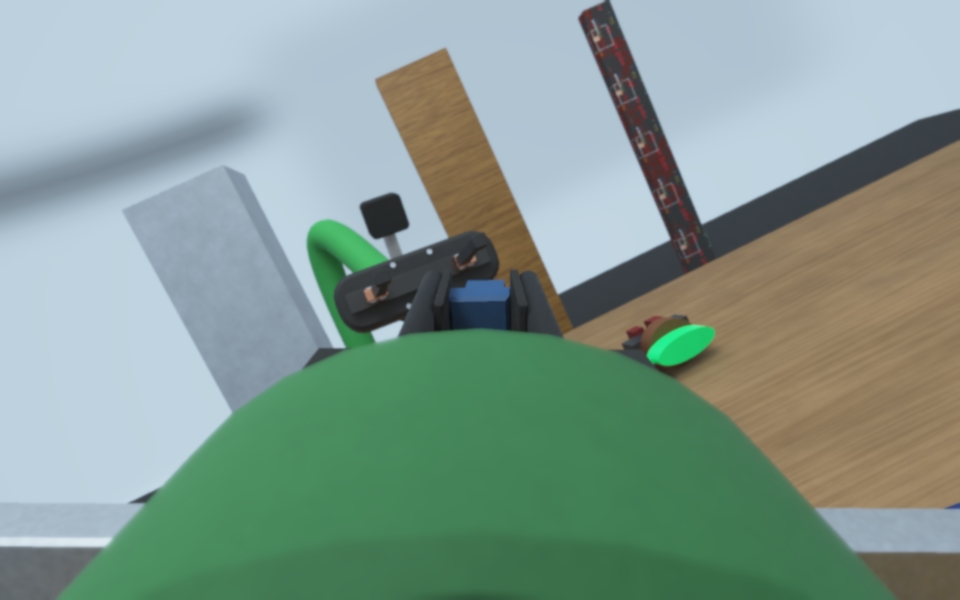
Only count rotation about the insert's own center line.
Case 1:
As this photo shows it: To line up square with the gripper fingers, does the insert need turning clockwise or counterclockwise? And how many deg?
3° clockwise
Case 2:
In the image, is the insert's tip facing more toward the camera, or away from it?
away
